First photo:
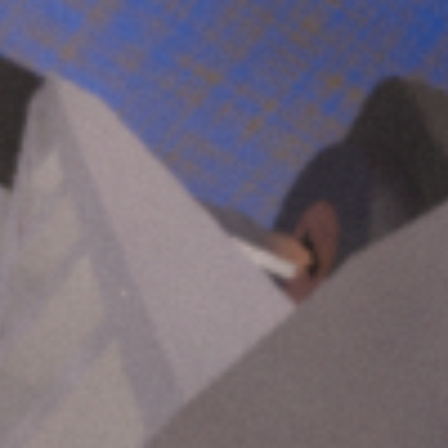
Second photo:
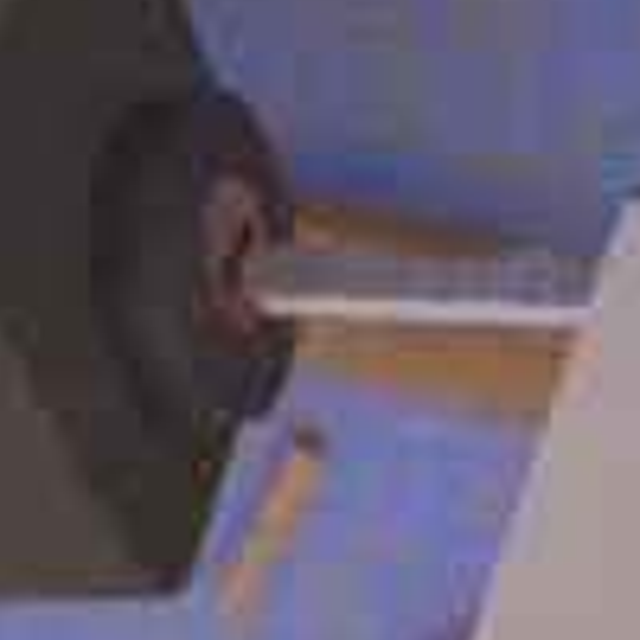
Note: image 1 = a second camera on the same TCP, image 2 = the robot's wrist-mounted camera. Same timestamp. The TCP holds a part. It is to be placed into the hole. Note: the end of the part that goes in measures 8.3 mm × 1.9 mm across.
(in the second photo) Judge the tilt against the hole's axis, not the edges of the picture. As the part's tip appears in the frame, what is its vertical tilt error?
Tip tilted up

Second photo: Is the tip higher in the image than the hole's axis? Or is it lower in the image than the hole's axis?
Lower

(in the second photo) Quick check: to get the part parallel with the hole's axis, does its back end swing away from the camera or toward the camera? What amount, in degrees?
6° toward

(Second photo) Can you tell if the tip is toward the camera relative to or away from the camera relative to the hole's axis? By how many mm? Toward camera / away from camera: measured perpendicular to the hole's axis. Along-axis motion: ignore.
2 mm toward

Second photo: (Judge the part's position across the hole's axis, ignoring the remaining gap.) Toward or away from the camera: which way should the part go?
Away from the camera

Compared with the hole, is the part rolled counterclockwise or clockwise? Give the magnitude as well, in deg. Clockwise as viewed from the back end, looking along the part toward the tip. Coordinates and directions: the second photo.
2° counterclockwise

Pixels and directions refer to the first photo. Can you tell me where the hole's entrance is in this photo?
[309, 254]

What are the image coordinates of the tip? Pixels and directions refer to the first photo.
[305, 262]

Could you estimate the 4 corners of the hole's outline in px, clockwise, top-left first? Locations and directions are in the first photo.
[307, 226], [321, 267], [311, 283], [298, 241]

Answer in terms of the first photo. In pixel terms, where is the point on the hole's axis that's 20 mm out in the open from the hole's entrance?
[169, 214]

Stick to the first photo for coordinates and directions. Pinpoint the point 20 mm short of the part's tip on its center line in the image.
[175, 201]

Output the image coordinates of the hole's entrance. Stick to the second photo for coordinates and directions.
[238, 254]

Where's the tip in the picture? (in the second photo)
[244, 271]

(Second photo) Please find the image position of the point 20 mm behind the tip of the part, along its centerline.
[461, 279]

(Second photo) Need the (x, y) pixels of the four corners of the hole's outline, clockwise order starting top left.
[245, 212], [254, 235], [230, 298], [221, 275]

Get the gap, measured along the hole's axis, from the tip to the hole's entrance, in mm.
1

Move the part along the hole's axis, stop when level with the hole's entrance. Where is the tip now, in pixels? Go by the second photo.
[232, 272]

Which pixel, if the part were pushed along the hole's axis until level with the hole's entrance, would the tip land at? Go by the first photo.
[313, 264]

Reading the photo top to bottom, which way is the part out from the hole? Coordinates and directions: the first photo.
Toward the bottom

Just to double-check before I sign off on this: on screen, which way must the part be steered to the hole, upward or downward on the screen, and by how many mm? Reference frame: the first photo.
Upward, 1 mm
